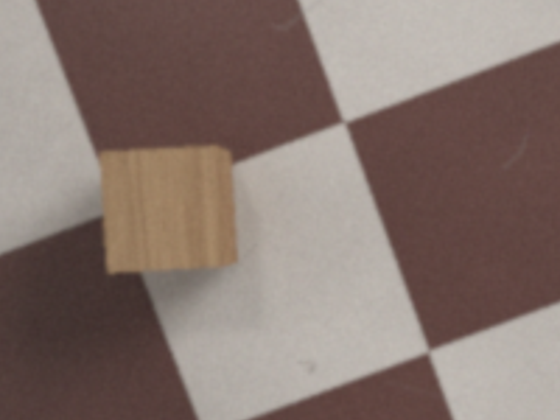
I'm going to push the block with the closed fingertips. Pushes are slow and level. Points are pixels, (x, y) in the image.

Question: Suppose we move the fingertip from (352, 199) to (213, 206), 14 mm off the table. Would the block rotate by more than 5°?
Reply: No
